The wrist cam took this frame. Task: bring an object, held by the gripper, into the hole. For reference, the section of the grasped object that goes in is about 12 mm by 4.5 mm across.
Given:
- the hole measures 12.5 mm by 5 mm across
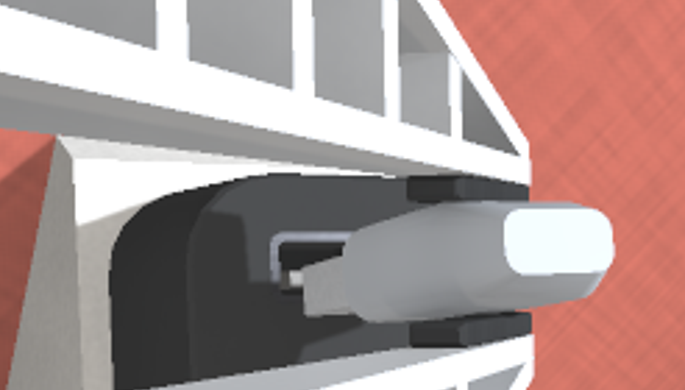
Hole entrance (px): (341, 267)
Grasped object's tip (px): (364, 289)
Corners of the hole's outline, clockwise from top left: (277, 241), (397, 240), (399, 291), (280, 295)
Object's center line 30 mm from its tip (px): (546, 244)
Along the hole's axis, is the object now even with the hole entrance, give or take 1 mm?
No
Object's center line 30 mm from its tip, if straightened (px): (567, 271)
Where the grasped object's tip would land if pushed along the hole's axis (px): (338, 291)
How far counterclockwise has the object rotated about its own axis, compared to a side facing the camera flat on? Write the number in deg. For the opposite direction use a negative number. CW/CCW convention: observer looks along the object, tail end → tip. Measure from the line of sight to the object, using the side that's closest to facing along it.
-10.6
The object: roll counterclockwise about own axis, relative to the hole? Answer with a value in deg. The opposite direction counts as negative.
0.0
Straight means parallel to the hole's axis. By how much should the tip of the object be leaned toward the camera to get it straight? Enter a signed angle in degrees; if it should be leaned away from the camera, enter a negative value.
3.1°
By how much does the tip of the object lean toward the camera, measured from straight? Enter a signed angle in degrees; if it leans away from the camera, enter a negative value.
-3.1°
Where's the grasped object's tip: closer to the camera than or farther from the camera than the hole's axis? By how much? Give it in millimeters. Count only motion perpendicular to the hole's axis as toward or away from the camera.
Closer, 0.6 mm
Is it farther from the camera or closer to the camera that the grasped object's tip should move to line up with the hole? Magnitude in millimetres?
Farther, 0.6 mm
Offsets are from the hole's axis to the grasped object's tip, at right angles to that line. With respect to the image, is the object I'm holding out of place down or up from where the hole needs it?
down
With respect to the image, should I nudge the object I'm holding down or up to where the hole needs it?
up
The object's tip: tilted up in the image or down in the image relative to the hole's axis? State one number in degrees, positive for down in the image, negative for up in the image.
4.3
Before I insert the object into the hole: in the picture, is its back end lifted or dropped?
Lifted
